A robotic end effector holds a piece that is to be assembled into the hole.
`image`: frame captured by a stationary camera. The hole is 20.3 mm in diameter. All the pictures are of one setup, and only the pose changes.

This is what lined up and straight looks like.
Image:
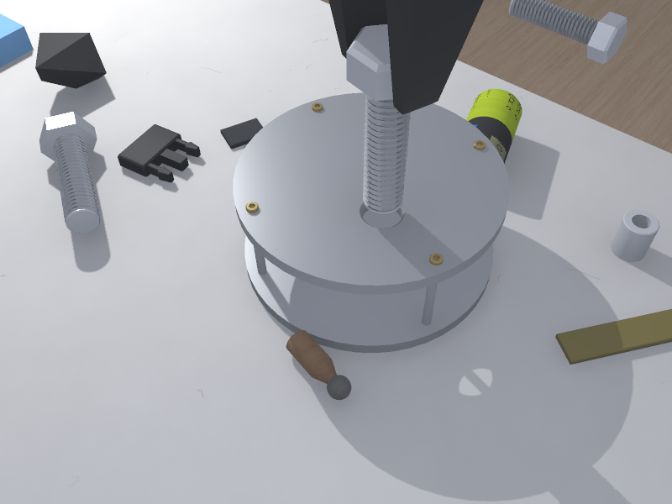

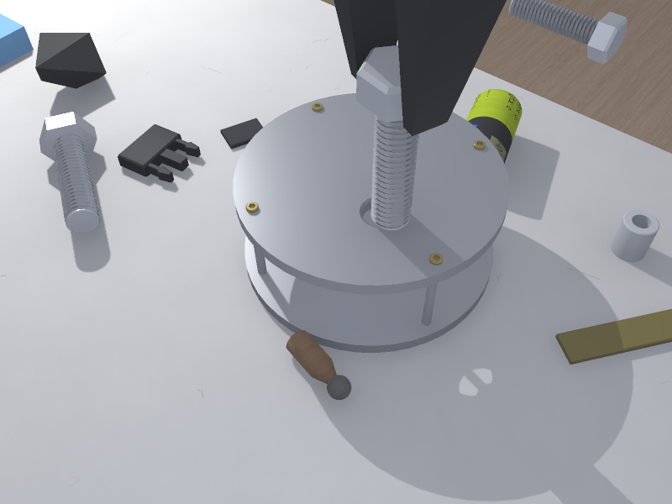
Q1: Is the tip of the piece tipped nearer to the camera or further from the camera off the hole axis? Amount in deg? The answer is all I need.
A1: 0 degrees
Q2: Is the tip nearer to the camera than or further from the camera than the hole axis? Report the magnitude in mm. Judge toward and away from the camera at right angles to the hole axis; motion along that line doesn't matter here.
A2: nearer, 3.9 mm
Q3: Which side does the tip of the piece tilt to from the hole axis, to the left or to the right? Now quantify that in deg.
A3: 0 degrees
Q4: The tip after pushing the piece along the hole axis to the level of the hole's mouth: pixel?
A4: [390, 217]

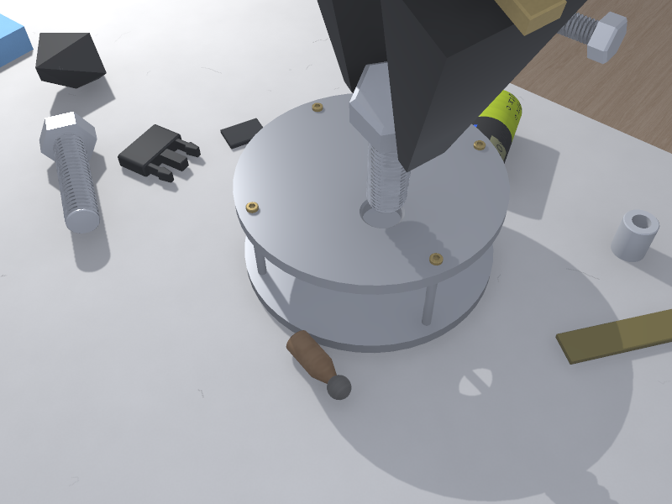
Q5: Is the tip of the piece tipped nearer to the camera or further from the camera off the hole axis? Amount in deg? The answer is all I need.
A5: further, 20 degrees
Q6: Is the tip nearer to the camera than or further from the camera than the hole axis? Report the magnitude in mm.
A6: further, 1.0 mm
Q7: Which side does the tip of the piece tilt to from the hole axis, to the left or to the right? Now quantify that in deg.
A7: left, 1 degree
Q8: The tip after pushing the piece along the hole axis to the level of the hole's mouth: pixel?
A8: [385, 210]

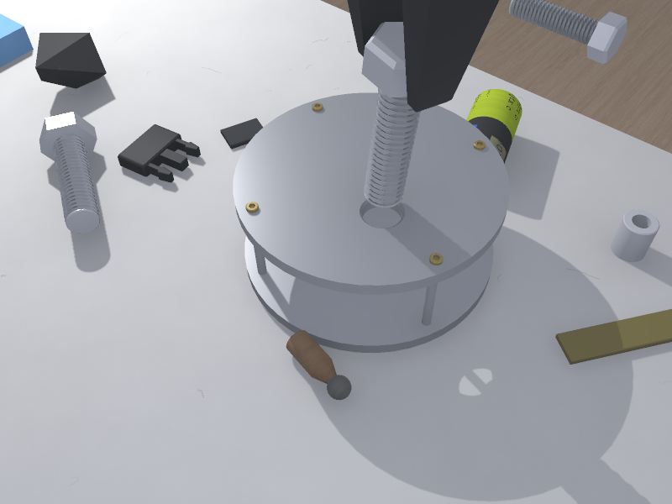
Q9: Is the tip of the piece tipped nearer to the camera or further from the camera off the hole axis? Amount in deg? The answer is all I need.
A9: further, 1 degree
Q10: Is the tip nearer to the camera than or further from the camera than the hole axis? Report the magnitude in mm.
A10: further, 5.4 mm
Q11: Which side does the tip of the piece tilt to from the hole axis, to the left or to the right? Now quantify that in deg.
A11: left, 5 degrees
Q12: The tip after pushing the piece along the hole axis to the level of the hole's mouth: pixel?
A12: [382, 203]

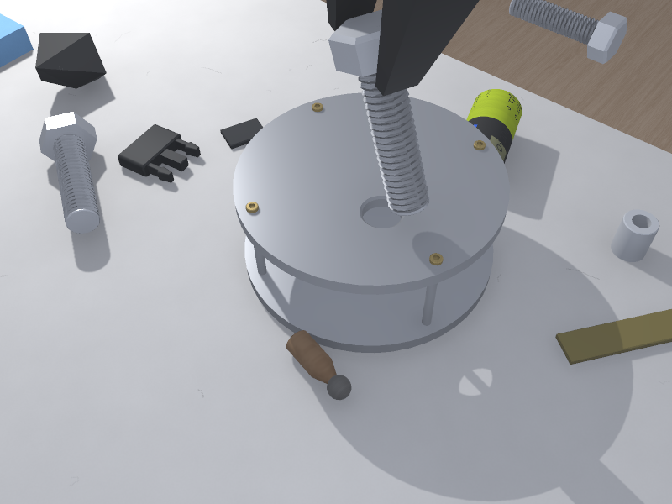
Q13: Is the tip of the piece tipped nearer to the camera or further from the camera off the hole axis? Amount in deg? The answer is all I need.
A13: nearer, 13 degrees
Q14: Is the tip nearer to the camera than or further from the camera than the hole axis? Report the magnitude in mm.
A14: nearer, 7.4 mm
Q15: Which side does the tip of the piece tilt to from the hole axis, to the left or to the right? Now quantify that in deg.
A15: right, 15 degrees
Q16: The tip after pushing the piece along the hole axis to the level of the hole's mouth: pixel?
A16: [407, 224]

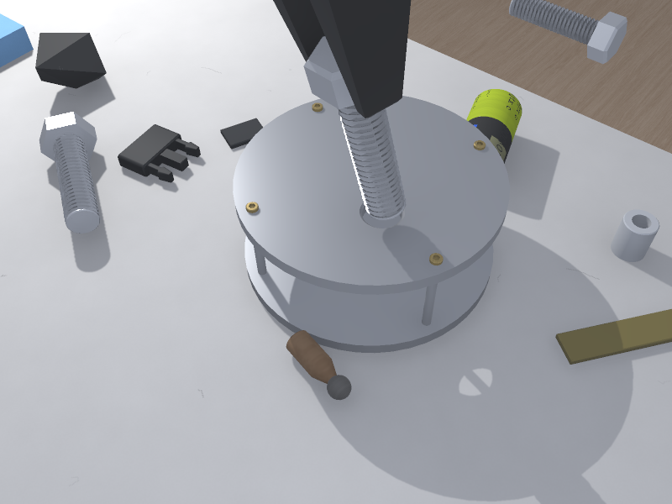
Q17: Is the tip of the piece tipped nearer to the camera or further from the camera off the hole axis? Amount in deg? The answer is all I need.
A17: 0 degrees
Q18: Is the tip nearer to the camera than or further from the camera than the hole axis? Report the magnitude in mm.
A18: nearer, 6.3 mm
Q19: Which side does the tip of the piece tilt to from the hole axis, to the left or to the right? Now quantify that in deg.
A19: right, 12 degrees
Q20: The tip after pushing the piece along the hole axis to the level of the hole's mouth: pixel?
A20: [385, 221]

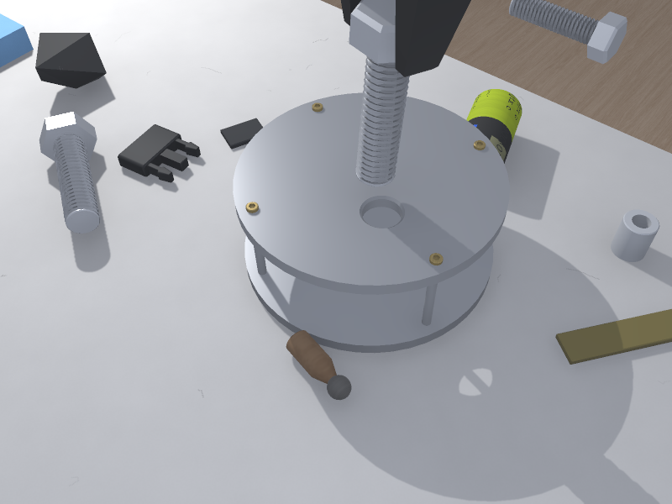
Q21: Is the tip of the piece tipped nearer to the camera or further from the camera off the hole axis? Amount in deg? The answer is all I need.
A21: nearer, 2 degrees
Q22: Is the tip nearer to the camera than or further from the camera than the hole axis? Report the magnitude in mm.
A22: further, 12.3 mm
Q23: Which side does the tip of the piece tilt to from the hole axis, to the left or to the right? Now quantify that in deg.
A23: left, 3 degrees
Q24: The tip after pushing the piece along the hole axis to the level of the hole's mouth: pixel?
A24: [374, 193]

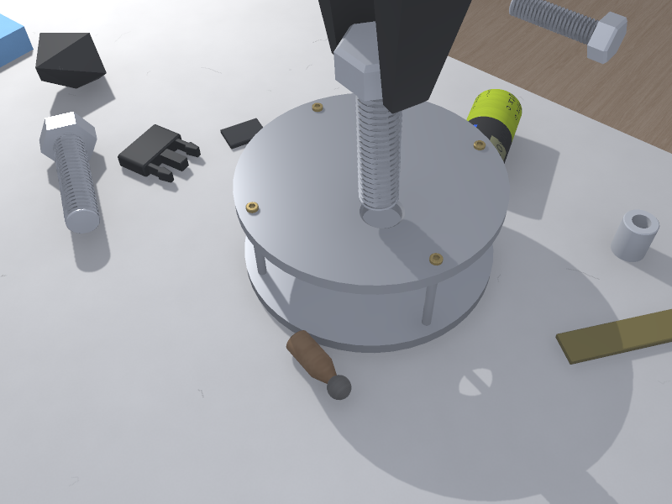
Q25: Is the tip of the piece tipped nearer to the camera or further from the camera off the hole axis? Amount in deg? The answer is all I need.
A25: further, 2 degrees
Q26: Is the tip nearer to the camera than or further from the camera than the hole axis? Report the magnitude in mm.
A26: nearer, 0.8 mm
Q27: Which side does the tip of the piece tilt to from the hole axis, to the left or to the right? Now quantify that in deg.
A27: right, 2 degrees
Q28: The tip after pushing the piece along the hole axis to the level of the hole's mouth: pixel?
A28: [378, 212]
